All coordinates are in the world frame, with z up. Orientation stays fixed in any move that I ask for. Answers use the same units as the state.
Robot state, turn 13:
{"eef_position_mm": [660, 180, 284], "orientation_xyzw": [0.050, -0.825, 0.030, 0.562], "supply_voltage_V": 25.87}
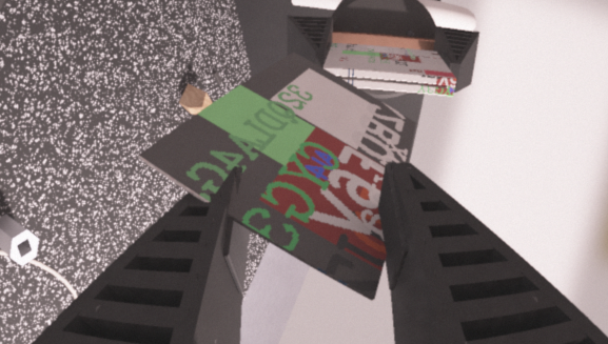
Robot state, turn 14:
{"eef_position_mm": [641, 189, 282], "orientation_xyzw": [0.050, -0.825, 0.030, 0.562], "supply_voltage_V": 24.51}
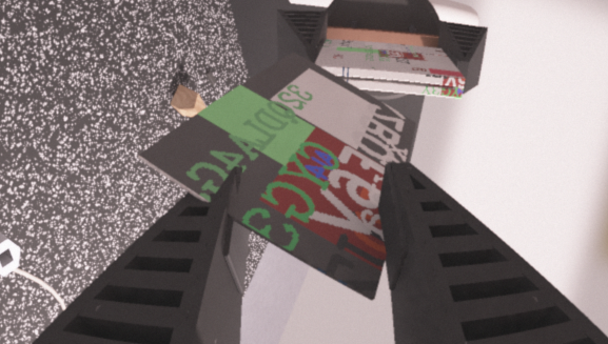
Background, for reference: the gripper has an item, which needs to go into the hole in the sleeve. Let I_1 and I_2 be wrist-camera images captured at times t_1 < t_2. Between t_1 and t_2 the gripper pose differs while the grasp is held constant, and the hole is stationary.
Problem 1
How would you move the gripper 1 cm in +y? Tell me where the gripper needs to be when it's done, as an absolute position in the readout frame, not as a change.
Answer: [641, 199, 282]
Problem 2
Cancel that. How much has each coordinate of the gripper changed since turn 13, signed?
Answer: [-19, 9, -2]
